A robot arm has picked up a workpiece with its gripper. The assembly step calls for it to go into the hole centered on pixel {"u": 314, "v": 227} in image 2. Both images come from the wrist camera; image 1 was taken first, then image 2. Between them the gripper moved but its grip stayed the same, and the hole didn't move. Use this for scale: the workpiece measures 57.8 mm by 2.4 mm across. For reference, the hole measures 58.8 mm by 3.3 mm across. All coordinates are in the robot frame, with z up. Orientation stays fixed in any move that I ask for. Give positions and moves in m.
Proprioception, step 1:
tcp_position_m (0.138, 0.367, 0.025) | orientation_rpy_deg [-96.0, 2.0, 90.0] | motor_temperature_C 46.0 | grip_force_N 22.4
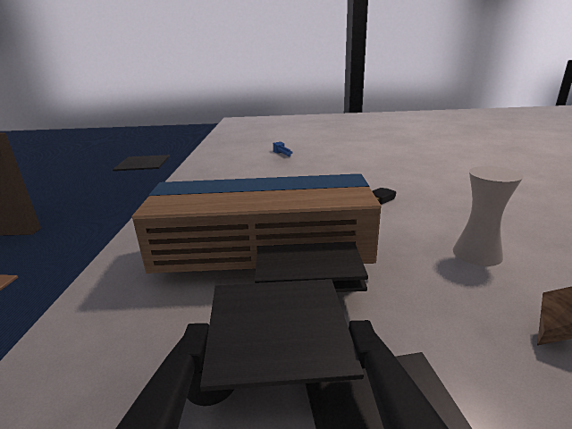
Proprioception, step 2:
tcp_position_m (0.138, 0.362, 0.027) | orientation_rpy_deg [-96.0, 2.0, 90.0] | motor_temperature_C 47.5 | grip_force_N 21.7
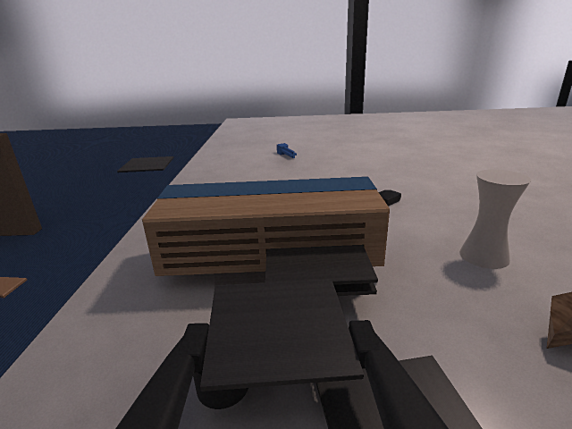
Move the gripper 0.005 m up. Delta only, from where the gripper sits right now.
(0.000, 0.000, 0.005)
